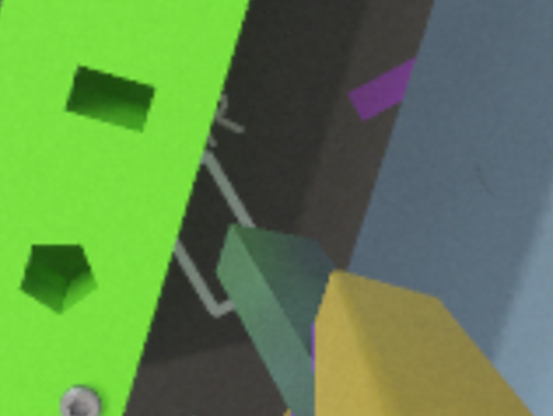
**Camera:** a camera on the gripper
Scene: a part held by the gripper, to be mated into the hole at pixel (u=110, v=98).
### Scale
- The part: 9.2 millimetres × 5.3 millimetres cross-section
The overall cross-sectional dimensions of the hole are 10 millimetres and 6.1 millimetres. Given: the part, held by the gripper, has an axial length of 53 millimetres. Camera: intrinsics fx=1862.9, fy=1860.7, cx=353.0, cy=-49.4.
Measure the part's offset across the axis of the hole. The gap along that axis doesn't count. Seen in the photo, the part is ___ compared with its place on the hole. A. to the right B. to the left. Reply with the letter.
A
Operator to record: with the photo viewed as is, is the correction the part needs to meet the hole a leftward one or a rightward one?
Leftward
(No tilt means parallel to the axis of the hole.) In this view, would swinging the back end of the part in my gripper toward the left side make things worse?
No
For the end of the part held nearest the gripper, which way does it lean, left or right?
right
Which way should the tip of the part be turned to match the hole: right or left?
Right
